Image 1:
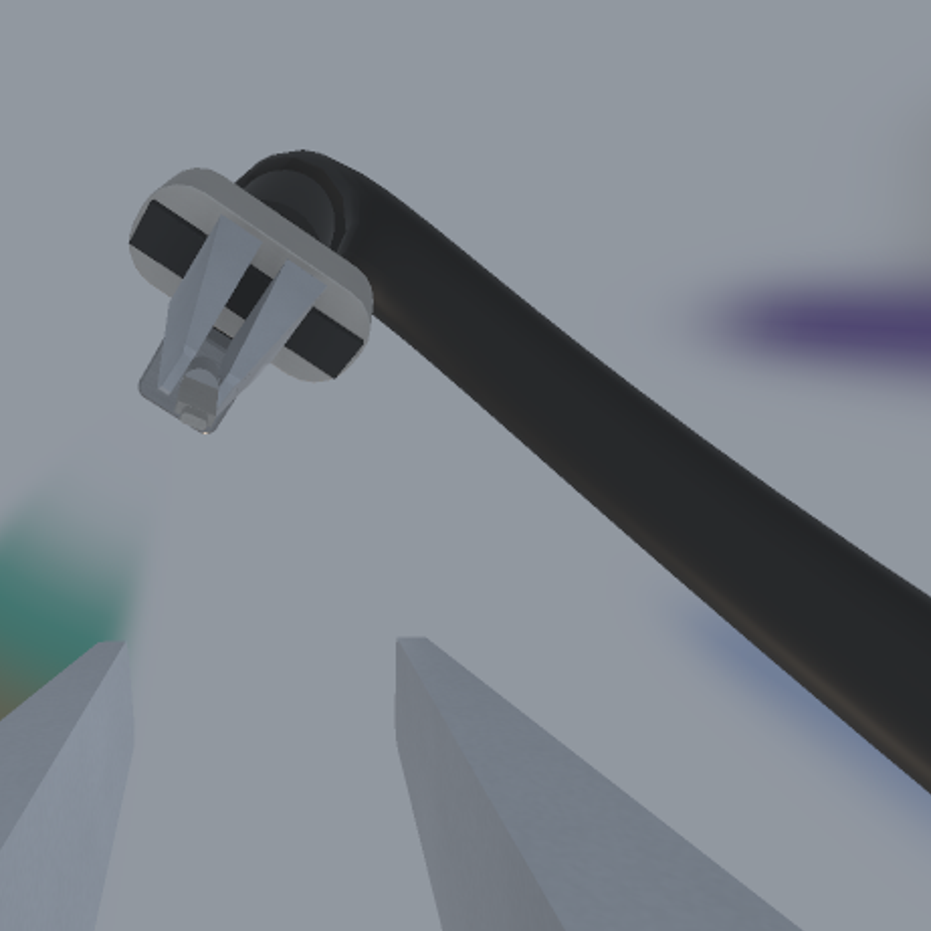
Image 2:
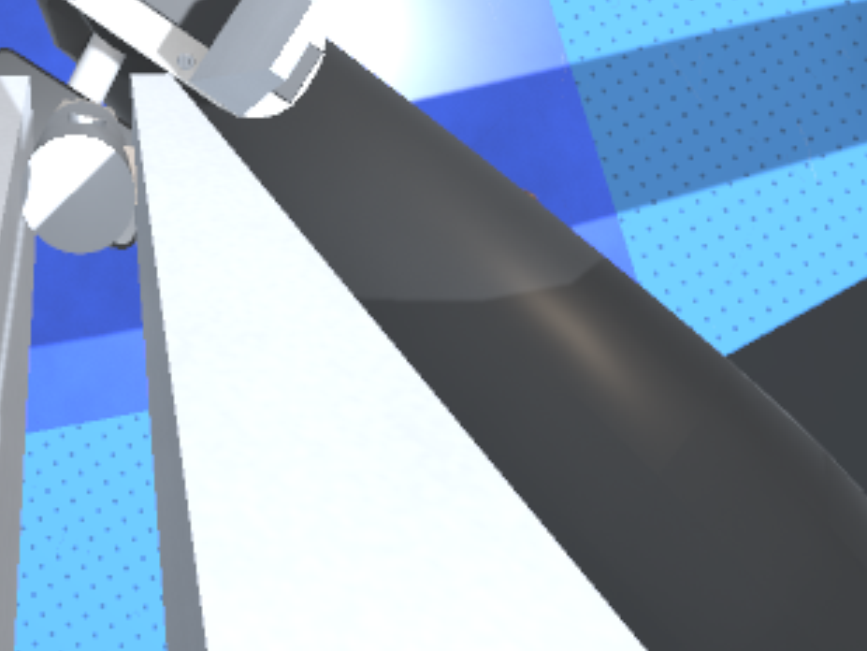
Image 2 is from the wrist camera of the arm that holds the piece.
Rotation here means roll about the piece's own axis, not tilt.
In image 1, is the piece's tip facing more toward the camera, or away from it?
Toward
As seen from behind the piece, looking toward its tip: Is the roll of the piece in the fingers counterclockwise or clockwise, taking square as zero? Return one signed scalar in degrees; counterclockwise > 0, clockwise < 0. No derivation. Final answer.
-10
